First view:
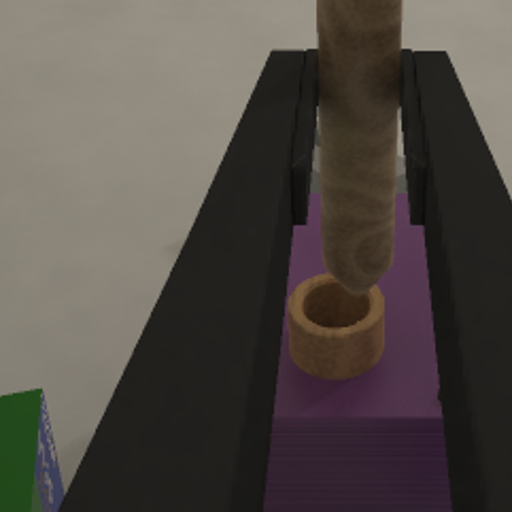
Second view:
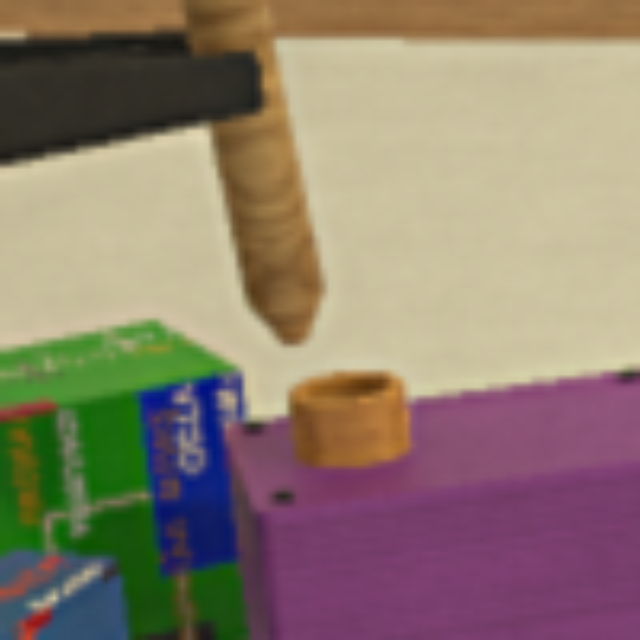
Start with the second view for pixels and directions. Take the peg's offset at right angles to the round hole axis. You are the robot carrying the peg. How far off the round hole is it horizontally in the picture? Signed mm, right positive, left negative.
-8.0 mm
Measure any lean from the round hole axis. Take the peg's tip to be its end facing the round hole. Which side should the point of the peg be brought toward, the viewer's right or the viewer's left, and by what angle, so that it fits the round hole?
The viewer's left, 5.2°
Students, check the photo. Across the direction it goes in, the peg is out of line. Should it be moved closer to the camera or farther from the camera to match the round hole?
Farther
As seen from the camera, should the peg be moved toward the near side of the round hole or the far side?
far
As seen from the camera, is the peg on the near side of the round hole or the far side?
near
